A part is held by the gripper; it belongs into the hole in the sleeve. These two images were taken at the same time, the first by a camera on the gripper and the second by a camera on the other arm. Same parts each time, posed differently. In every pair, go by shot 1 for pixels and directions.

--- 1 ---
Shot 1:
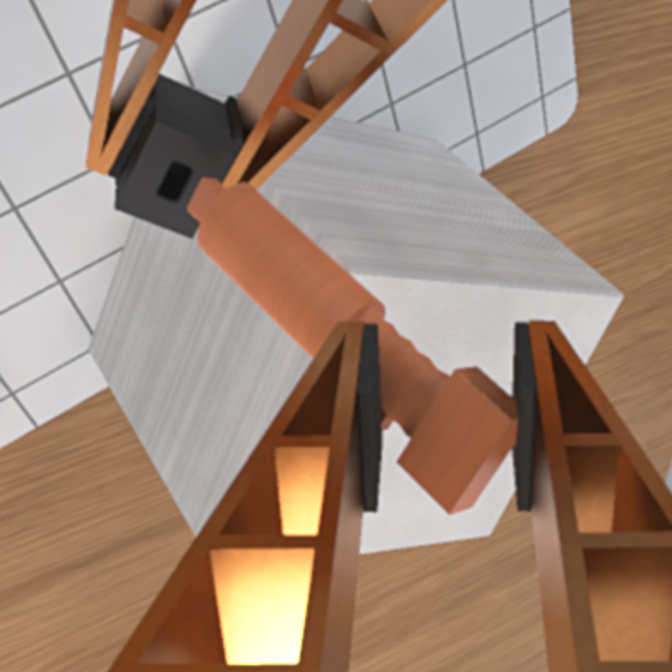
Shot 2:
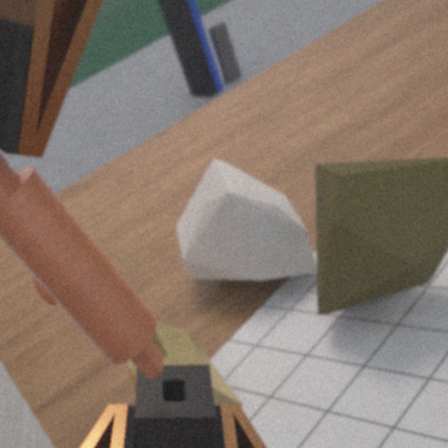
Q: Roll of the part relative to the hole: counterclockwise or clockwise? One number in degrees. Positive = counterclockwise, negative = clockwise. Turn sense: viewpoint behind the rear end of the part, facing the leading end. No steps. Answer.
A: 0

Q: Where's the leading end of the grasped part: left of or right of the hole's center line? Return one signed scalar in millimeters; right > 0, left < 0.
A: 3

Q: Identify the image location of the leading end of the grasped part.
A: [201, 194]

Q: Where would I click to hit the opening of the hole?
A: [175, 182]

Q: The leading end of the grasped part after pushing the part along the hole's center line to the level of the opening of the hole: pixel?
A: [199, 178]

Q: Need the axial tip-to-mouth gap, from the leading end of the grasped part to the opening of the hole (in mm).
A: 6 mm

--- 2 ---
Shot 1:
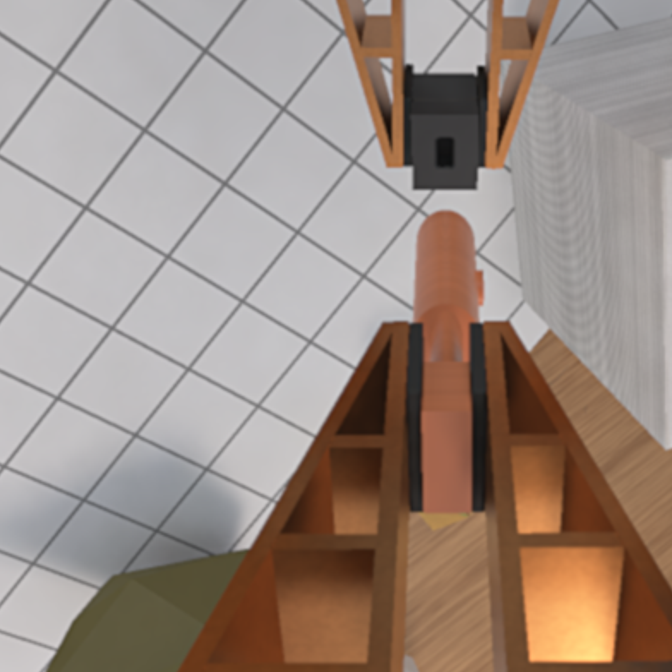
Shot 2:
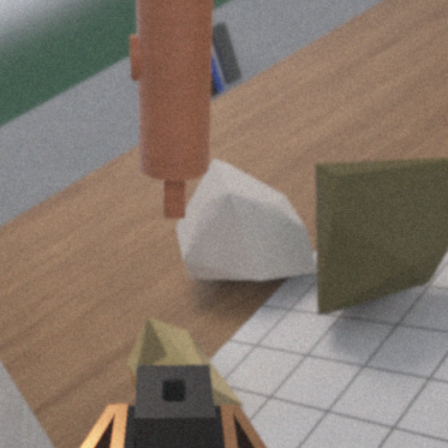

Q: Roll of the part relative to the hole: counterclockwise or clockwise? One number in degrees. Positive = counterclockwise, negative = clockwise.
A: 0

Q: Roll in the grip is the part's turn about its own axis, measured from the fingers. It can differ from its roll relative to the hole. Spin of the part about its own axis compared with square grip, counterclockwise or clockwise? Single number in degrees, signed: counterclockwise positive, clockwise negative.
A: 0

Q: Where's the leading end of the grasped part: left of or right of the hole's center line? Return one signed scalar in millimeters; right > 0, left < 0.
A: 0

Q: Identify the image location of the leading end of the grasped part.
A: [445, 225]

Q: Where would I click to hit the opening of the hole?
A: [444, 153]

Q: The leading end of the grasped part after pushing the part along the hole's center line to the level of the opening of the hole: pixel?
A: [444, 153]

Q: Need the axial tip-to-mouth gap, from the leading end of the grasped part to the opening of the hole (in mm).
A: 29 mm
